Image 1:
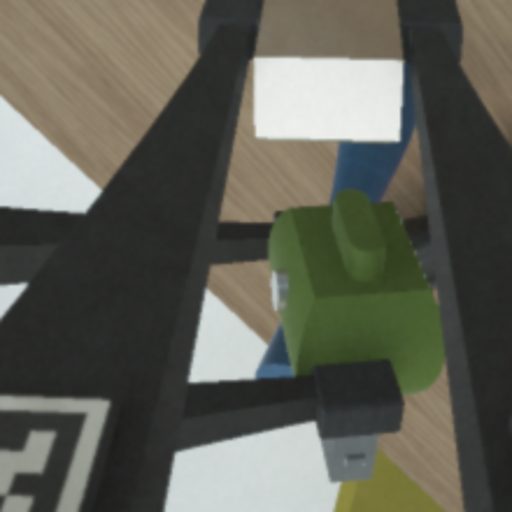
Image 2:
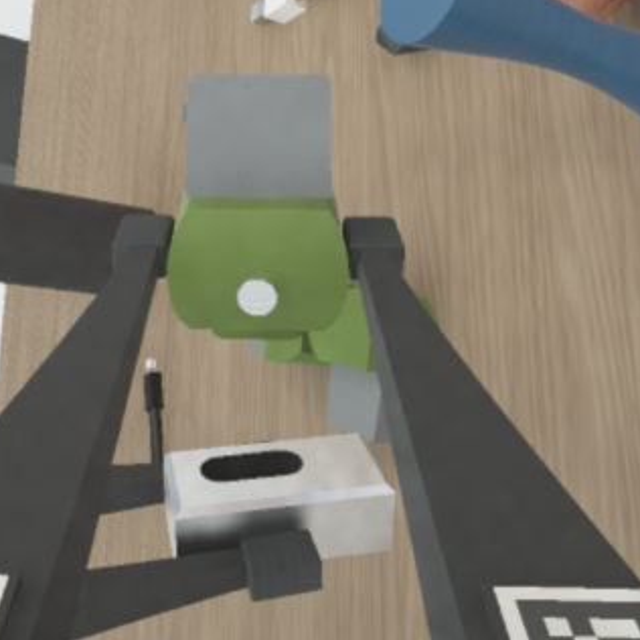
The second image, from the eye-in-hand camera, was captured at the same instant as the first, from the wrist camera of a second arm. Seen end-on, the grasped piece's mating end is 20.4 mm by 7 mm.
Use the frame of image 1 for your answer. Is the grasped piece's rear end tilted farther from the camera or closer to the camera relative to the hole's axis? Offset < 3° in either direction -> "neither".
neither
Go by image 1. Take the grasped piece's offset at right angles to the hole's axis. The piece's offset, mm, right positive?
4.5 mm
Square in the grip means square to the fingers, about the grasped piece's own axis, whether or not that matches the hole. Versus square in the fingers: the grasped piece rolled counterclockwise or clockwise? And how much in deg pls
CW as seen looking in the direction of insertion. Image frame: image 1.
0.0°
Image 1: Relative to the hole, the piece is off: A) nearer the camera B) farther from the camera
B
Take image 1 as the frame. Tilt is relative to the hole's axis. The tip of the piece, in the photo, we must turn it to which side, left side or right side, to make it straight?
left
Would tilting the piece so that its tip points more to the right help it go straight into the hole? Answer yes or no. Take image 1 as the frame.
no
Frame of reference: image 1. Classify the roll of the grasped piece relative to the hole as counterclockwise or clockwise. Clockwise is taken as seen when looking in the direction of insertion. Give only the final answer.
Clockwise
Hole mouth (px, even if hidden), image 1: (338, 88)
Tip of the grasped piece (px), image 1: (359, 219)
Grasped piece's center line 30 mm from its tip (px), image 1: (346, 339)
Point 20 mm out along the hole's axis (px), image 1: (336, 181)
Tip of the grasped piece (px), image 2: (257, 331)
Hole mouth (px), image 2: (251, 465)
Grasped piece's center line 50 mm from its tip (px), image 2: (259, 103)
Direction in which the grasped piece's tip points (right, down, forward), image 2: [0.00, 0.93, 0.37]
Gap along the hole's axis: 30.1 mm
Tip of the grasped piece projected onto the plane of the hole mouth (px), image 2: (256, 453)
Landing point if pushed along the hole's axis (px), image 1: (364, 83)
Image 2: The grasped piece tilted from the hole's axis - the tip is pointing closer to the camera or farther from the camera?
Farther
